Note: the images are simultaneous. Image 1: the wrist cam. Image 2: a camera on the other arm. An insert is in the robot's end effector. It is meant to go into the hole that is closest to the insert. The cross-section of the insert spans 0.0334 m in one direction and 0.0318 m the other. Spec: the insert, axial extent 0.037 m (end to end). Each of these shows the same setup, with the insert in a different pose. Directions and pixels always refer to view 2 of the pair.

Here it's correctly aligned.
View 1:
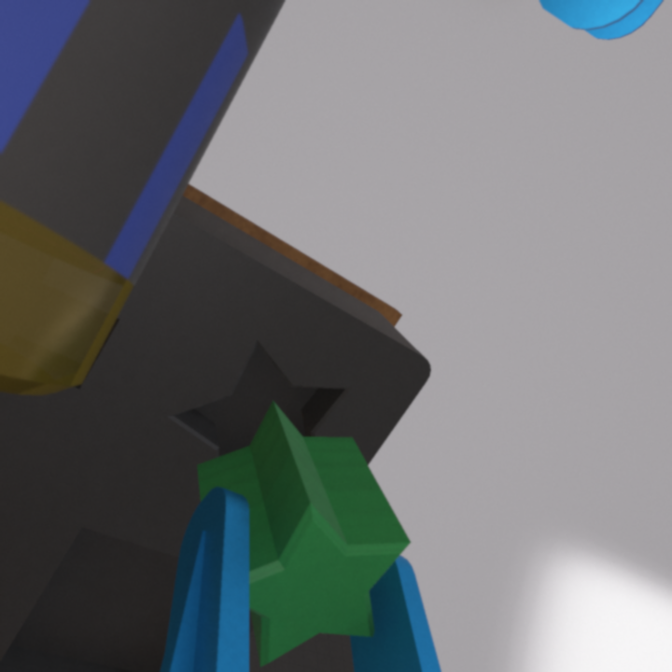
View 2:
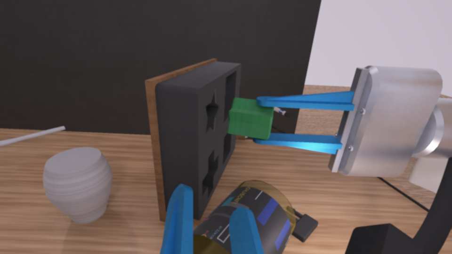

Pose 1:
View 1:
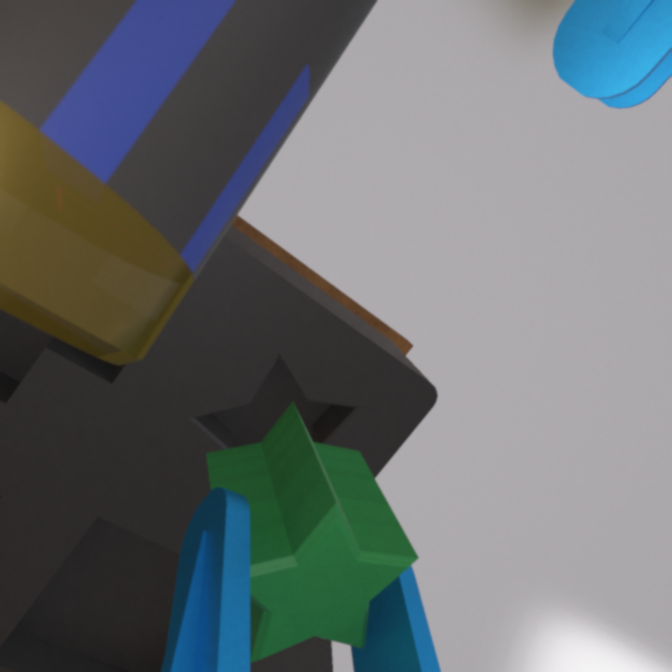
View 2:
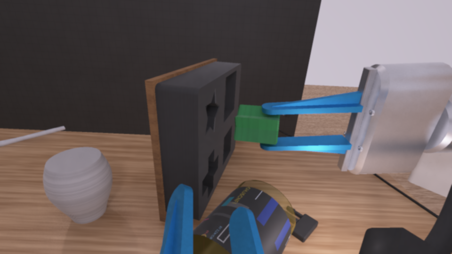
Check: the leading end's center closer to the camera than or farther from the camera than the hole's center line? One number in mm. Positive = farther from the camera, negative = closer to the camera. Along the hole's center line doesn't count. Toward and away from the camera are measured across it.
-0.6

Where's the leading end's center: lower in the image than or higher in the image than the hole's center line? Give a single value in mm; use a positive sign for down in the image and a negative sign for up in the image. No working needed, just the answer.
5.8

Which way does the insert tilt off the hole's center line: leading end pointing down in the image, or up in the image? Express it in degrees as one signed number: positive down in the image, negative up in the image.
3.3

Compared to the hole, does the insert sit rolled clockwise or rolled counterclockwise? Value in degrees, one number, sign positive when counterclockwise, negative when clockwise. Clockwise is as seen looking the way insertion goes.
-5.7

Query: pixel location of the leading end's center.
[237, 123]

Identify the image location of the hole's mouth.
[212, 113]

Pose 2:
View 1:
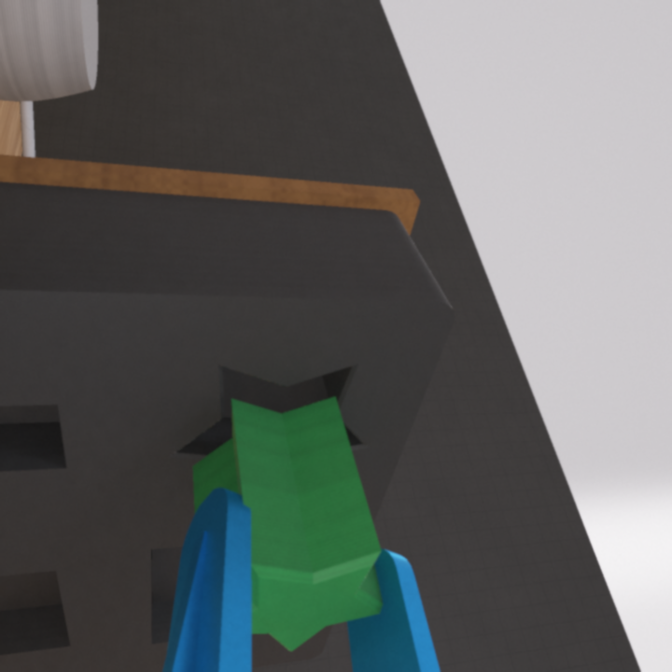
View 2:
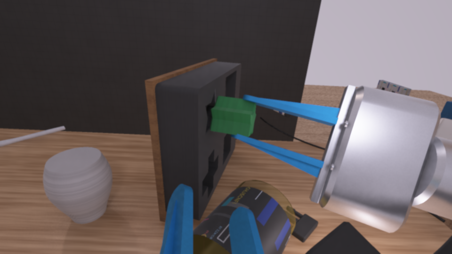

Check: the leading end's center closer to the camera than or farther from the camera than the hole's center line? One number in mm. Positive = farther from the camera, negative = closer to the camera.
1.6

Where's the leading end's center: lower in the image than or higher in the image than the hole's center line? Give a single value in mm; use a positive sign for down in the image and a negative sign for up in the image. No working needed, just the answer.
0.3

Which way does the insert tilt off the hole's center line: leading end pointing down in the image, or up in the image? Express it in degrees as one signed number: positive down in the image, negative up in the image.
-0.3

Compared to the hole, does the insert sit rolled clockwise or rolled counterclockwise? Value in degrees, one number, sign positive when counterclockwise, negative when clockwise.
0.0

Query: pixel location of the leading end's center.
[214, 114]

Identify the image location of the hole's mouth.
[212, 113]

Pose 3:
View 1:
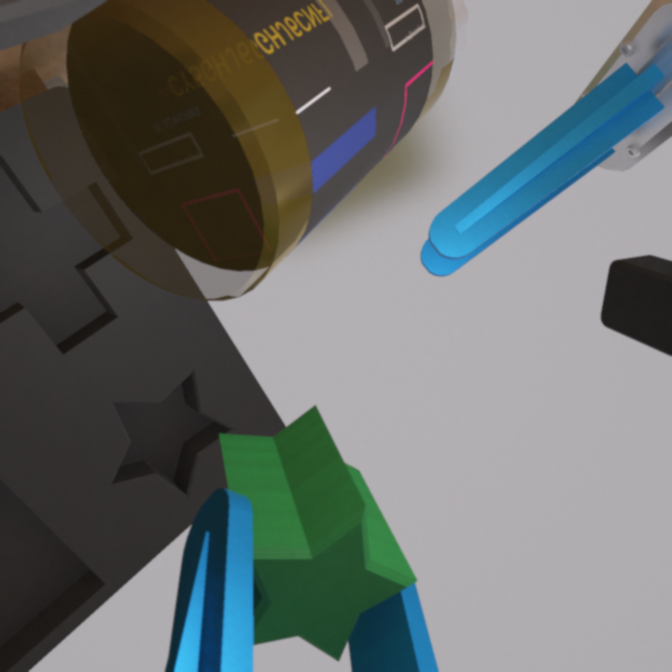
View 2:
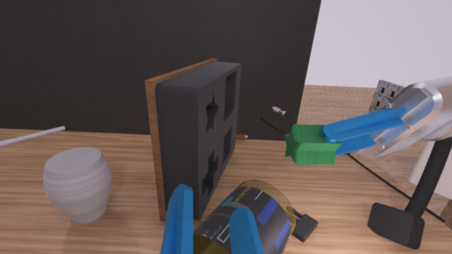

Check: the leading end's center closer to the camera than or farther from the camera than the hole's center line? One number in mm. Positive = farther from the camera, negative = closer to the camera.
-1.0

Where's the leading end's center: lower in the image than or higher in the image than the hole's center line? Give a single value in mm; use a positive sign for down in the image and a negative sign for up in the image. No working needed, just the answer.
16.4

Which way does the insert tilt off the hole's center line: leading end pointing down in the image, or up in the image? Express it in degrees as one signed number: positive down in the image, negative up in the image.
7.4

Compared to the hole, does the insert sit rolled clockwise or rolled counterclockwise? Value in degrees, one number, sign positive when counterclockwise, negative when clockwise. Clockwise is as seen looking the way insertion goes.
2.8

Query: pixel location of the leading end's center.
[290, 144]

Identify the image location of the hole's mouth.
[212, 113]
